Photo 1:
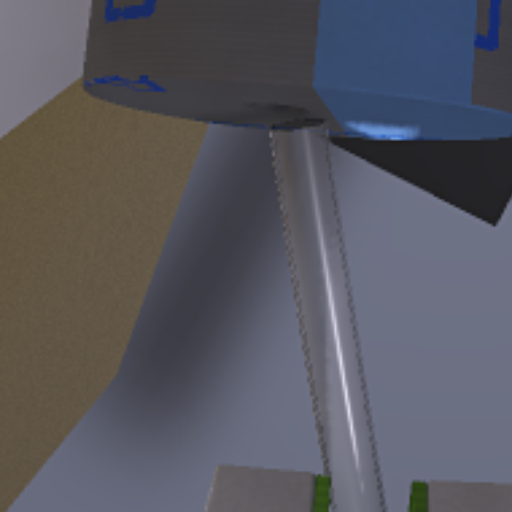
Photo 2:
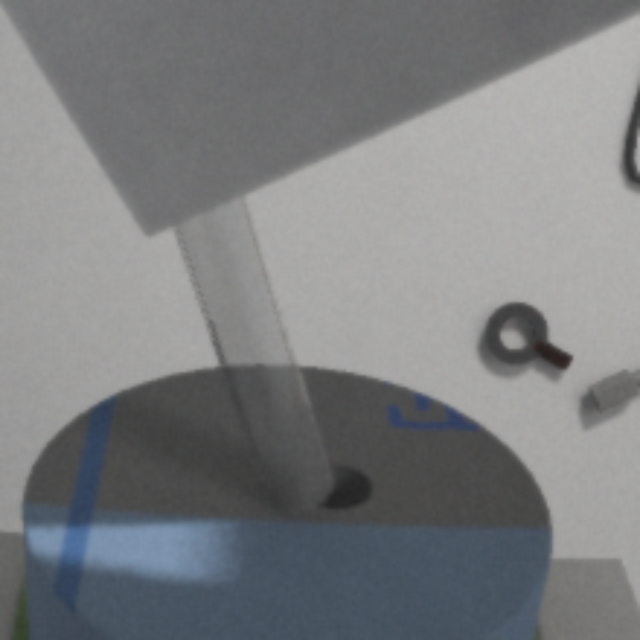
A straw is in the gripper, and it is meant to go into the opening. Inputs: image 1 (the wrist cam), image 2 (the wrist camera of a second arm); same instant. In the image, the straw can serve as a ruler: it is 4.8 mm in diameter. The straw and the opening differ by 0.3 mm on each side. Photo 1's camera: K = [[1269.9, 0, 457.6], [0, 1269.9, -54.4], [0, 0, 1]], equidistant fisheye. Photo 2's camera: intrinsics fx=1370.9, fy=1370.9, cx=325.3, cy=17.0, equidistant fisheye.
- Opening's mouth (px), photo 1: [276, 107]
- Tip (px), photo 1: [297, 124]
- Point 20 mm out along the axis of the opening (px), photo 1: [256, 356]
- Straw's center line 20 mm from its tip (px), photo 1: [332, 352]
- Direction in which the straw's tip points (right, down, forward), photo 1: [-0.12, -0.99, -0.04]
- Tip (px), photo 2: [299, 486]
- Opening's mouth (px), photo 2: [335, 486]
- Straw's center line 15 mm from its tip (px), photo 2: [249, 335]
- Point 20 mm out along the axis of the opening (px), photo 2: [358, 241]
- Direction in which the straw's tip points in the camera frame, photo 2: [0.20, 0.86, 0.48]
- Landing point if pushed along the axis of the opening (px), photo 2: [298, 497]
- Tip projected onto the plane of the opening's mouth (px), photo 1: [298, 113]

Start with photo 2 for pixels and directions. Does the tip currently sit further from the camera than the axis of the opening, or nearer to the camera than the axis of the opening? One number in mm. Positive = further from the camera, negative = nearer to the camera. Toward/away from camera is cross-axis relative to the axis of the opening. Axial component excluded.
-1.7

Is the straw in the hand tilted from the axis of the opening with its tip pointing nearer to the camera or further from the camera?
Further

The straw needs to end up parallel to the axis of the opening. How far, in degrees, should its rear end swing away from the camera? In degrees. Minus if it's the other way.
13

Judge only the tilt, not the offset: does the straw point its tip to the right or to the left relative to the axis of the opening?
Right

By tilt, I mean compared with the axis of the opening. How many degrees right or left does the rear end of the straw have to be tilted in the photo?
15° right.
